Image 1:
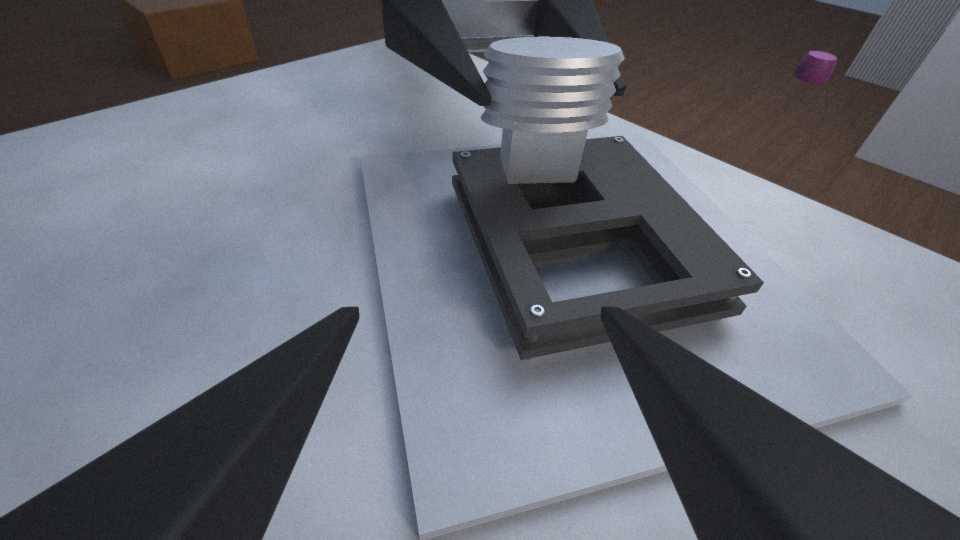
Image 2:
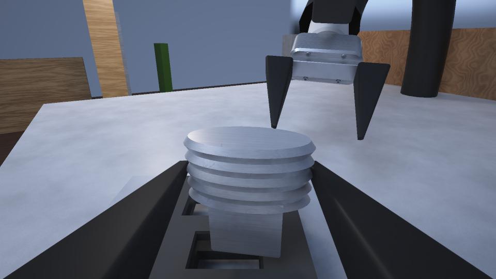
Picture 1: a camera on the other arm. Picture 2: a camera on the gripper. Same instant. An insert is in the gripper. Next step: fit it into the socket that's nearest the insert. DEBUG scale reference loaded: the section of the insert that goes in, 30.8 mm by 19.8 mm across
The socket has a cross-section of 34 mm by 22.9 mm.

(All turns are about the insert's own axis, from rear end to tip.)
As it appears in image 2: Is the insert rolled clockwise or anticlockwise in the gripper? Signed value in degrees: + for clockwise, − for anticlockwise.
8

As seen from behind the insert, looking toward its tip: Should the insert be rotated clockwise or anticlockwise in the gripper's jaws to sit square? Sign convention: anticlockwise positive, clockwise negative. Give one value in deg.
8

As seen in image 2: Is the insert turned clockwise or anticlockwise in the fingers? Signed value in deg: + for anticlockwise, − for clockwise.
-8
